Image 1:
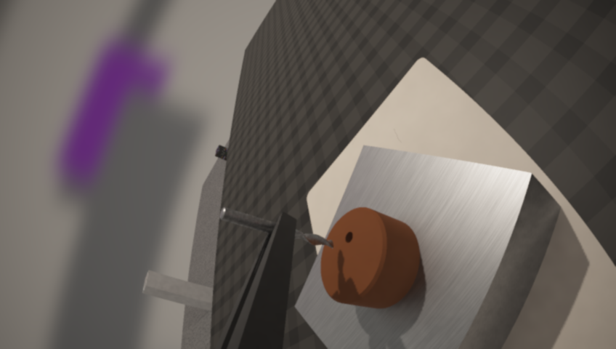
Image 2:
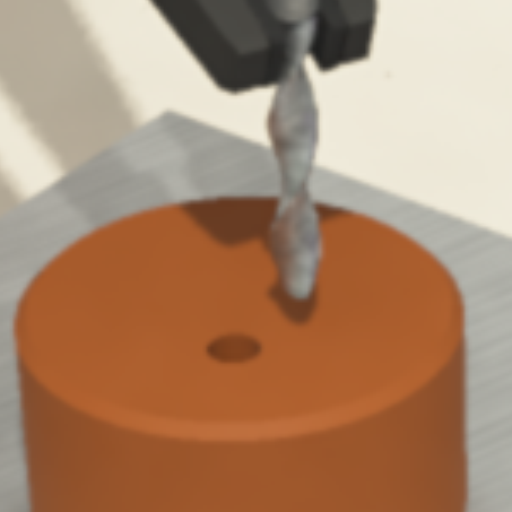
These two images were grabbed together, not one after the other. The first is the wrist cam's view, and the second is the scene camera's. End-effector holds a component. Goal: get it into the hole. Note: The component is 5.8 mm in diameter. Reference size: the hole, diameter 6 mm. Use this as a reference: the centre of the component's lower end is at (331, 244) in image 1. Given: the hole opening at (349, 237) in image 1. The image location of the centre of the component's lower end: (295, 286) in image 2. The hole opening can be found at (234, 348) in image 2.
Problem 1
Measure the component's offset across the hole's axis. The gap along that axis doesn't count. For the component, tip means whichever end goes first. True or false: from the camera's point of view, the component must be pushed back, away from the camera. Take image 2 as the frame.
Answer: False
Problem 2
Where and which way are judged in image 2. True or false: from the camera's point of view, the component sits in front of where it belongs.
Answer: False
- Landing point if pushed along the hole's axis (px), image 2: (297, 331)
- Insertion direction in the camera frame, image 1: [0.83, 0.35, 0.44]
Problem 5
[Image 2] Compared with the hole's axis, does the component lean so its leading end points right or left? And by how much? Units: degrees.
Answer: Left, 1°
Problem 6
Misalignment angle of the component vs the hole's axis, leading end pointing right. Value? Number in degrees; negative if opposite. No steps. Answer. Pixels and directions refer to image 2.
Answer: -1
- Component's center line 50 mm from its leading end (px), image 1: (241, 219)
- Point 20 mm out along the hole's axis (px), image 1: (317, 226)
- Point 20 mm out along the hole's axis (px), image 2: (225, 189)
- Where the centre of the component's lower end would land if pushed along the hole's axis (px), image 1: (340, 246)
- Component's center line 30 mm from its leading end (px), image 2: (291, 37)
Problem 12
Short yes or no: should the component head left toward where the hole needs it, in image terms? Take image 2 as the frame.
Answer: Yes
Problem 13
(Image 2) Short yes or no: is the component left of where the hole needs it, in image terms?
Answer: No
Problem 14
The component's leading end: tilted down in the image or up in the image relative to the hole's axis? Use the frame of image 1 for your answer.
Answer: Up
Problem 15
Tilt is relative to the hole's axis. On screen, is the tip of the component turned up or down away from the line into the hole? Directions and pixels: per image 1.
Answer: up
